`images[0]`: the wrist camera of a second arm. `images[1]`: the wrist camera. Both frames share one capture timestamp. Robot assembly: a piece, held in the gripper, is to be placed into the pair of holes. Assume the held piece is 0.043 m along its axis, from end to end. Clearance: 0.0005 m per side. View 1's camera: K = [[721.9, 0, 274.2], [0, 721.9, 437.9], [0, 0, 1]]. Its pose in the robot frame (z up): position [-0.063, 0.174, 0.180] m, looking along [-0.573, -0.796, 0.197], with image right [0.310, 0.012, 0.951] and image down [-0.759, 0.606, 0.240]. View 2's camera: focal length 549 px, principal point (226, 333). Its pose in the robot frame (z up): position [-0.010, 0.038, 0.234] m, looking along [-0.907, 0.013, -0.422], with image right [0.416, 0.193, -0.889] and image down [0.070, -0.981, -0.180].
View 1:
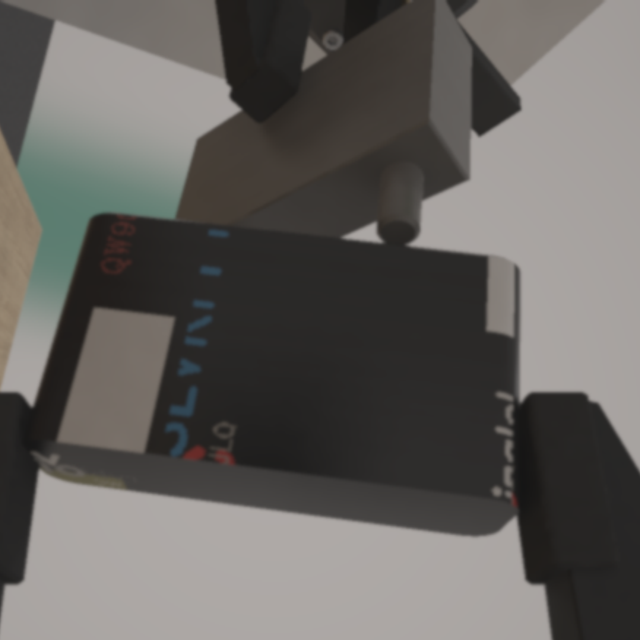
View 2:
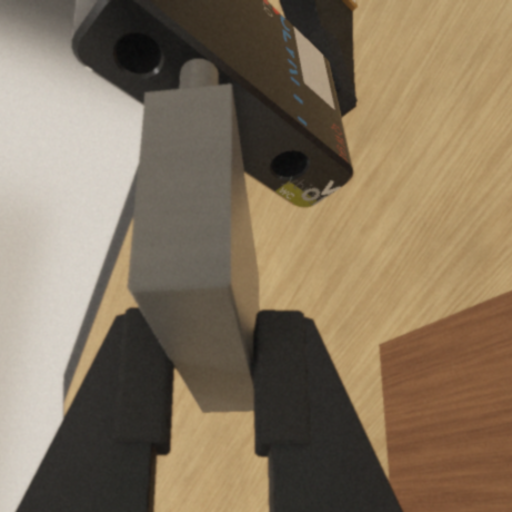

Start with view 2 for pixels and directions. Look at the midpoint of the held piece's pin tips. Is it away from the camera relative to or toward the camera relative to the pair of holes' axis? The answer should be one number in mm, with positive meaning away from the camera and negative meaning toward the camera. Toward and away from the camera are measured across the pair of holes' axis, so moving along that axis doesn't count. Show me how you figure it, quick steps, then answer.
View 2: leading end at (215, 153), pair of holes at (222, 117)
View 1: leading end at (292, 279), pair of holes at (317, 266)
Let g be the gap along the axis, d the offset away from view 2's camera, and s the offset to the right in view 2
s ≈ -1.8 mm
In view 2 it looks 6.2 mm out along the axis: 0.65 g + 0.76 d + 0.01 s = 6.2
In view 1 it looks -2.4 mm out along the axis: 0.8 g - 0.43 d + 0.41 s = -2.4
Solving: g = 1.6 mm, d = 6.8 mm
Answer: 6.8
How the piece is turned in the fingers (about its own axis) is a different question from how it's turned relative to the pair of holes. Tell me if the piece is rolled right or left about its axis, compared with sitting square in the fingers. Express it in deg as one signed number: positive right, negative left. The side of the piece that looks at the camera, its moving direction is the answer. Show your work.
Across its leading end, its midline runs from (200, 154) to (231, 151)
Square in the fingers, that would run from (200, 152) to (231, 153)
So it's rolled about 9° left
Answer: -9
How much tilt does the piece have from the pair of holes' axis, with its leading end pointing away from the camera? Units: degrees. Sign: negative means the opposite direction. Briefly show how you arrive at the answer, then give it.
Leading end at (215, 153)
30 mm back along its center line: (213, 293)
If it were straight, that would be at (224, 286)
The difference has a component of 6.9 px away from the camera
At about 3.3 px/mm, that's 6.9 / 3.3 = 2.1 mm
Its back end leans asin(2.1 / 30) = 4° that way, so its leading end points toward the camera
Answer: -4
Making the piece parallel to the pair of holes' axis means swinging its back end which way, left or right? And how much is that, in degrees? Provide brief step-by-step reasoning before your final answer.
Leading end at (215, 153)
30 mm back along its center line: (213, 293)
If it were straight, that would be at (224, 286)
The difference has a component of 12.4 px left
At about 6.05 px/mm, that's 12.4 / 6.05 = 2.0 mm
Its back end leans asin(2.0 / 30) = 4° that way, so its leading end points right
Answer: Right, 4°
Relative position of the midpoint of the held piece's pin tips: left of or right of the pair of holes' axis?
Left
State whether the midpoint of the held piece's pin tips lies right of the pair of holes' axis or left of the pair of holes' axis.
Left
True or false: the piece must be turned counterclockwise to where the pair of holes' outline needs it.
True
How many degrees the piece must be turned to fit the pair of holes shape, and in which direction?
40° counterclockwise
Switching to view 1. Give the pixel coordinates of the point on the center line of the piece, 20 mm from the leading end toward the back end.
(307, 186)
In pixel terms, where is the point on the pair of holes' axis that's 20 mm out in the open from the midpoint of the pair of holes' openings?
(332, 159)
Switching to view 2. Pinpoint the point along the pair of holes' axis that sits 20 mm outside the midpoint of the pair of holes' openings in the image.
(229, 202)
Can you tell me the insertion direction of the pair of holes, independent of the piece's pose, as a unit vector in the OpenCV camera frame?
[-0.06, -0.88, 0.47]
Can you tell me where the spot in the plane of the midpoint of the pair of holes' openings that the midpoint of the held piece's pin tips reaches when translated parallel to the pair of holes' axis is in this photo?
(215, 147)
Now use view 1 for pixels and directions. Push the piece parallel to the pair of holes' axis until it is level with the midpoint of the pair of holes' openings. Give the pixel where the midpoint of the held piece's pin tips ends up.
(291, 287)
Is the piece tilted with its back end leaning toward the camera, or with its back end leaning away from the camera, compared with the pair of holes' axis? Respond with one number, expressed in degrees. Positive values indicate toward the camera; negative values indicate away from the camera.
-6
